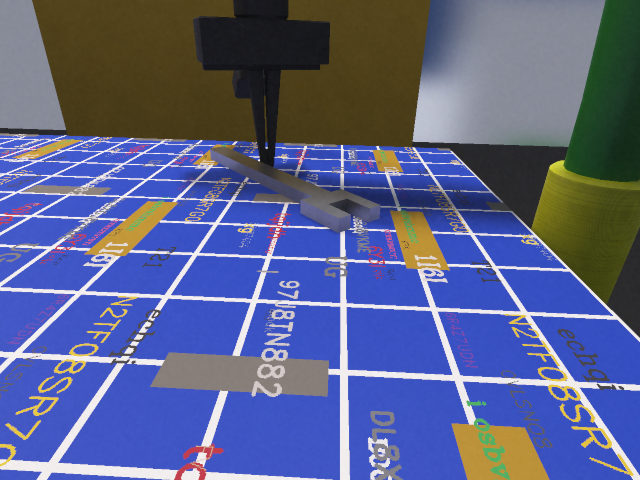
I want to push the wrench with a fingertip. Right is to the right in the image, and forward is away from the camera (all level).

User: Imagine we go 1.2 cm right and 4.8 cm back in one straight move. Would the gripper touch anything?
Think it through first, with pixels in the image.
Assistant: Path of the gripper's tip: (267, 166) to (273, 180)
Height above the table: 0.5 cm to 0.5 cm
After 0.4 cm, a finger hits the wrench at (260, 151).
Answer: Yes
